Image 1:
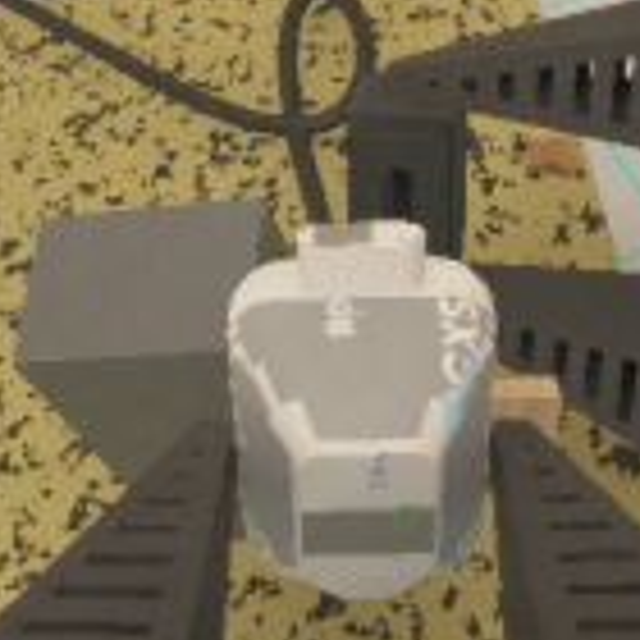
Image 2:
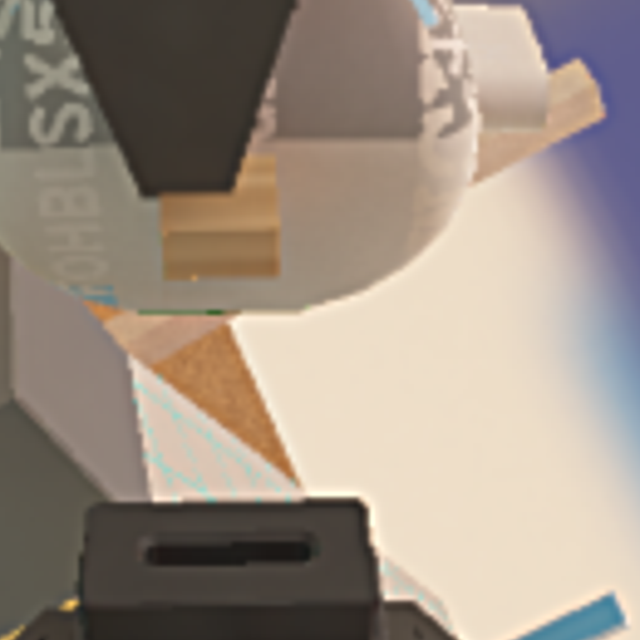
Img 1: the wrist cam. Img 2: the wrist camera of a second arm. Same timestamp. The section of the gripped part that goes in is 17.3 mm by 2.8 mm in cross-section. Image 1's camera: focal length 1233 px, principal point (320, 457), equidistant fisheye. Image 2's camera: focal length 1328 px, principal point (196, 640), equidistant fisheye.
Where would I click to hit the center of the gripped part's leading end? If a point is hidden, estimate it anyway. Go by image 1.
(357, 310)

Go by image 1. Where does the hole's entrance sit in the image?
(399, 222)

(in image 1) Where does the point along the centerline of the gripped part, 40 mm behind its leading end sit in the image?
(366, 488)

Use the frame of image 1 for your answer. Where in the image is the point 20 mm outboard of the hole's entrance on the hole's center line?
(385, 282)

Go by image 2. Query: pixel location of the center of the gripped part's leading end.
(222, 304)

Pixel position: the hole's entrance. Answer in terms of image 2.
(228, 547)

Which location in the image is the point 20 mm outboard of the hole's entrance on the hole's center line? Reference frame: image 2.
(224, 394)

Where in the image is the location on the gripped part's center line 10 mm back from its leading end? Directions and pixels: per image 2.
(220, 220)

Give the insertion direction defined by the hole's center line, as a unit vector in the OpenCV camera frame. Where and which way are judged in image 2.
[0.03, 0.68, 0.73]

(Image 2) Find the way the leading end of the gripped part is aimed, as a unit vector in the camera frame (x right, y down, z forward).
[0.03, 0.55, 0.83]

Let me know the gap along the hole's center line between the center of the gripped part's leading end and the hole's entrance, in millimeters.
28.2 mm

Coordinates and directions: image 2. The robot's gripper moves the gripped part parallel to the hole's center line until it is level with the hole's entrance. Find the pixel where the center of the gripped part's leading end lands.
(227, 528)

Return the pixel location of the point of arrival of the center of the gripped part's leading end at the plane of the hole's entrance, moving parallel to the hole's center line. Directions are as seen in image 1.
(380, 221)

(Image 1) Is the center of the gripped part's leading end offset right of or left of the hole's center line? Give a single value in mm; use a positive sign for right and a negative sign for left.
-3.0

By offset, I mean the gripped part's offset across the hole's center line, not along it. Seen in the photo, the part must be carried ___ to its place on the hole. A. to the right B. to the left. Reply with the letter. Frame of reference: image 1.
A

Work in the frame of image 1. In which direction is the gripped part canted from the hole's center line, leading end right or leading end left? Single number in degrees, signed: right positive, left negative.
-9

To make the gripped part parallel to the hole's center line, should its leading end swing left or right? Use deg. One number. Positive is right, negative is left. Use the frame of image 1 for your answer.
9

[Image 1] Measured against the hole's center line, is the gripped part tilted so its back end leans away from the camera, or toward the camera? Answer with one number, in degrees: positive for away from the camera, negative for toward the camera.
-2

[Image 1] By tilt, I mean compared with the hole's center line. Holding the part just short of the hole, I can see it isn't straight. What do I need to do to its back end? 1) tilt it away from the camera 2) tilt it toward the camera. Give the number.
1

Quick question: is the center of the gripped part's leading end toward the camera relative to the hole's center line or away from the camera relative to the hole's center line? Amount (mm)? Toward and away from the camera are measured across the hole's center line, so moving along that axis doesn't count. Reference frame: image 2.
away, 3.1 mm

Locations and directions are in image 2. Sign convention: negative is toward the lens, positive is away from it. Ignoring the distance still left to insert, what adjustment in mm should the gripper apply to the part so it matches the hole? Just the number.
-3.1
